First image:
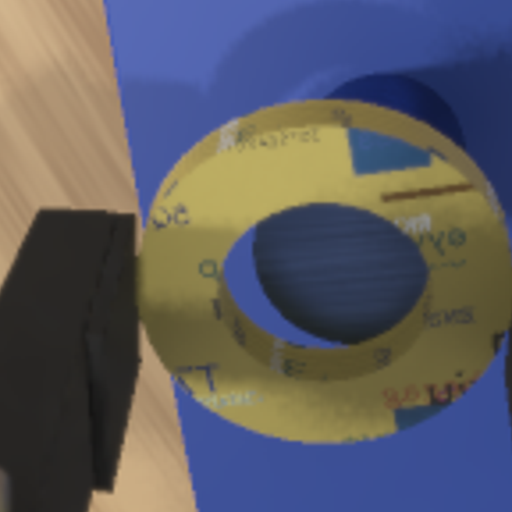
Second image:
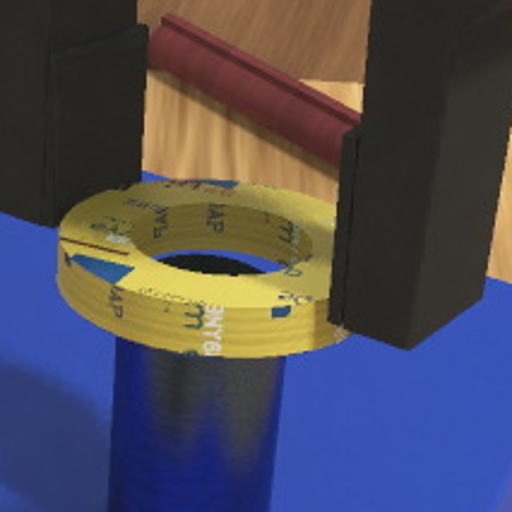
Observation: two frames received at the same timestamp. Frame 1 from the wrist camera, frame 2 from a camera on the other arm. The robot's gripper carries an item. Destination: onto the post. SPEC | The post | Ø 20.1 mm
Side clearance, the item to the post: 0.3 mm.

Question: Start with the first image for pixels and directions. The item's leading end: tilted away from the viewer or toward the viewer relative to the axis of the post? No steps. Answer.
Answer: toward
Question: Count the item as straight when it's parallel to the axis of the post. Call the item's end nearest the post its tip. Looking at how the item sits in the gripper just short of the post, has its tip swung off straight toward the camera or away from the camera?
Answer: Its tip has swung 8° toward the camera.
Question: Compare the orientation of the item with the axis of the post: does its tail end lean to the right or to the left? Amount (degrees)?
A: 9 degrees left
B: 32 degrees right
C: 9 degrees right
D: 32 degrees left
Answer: C
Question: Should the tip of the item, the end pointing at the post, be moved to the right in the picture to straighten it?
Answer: Yes
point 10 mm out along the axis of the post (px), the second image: [209, 234]
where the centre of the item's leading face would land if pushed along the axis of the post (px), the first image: [331, 249]
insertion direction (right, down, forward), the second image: [-0.04, 0.88, 0.47]
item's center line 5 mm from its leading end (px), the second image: [219, 245]
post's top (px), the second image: [203, 305]
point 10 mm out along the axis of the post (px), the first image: [337, 293]
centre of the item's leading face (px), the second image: [217, 285]
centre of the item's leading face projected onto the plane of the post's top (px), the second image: [214, 313]
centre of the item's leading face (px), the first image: [326, 263]
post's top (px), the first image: [349, 255]
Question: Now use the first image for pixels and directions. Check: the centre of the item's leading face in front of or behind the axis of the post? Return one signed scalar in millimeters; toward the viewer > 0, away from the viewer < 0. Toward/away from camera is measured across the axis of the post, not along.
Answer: 0.0
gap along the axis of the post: 4.0 mm
